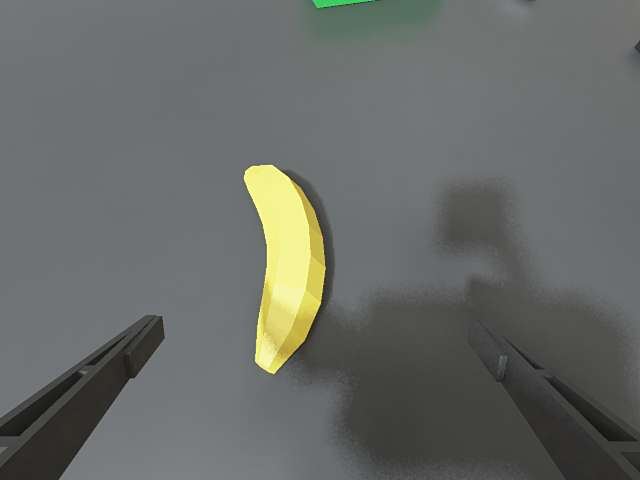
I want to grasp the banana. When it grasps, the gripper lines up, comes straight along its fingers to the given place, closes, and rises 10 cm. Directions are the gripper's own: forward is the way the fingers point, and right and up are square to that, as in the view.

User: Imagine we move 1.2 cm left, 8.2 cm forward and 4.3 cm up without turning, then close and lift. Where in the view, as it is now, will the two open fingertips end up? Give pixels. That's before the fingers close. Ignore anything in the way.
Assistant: (198, 163) and (390, 165)

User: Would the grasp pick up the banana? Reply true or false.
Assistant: false

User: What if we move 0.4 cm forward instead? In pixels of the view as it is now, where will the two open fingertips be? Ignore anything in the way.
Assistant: (169, 319) and (462, 322)
